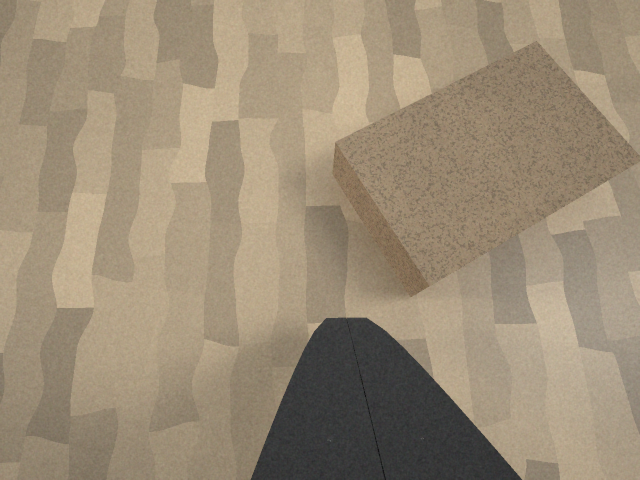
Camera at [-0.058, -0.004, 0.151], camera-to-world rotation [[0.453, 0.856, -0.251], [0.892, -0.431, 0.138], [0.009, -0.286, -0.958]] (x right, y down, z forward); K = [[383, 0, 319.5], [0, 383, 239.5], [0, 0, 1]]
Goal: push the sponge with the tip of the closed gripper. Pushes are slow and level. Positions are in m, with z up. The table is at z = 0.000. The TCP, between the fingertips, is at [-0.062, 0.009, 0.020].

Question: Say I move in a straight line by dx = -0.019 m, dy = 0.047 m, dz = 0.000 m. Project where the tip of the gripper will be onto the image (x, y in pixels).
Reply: [436, 217]

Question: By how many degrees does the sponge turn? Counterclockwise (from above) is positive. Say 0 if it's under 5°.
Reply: 0

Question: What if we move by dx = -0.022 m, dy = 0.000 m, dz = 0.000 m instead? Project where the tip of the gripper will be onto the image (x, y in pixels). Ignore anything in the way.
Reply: [316, 268]
